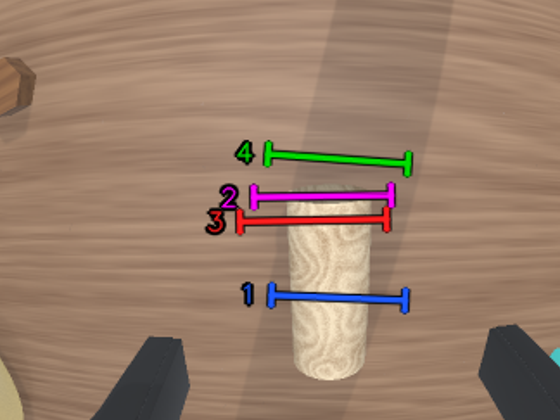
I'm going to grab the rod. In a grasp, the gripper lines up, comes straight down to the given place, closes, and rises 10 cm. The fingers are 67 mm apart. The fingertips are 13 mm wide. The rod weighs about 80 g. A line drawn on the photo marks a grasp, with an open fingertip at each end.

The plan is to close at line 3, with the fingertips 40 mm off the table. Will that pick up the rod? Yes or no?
No
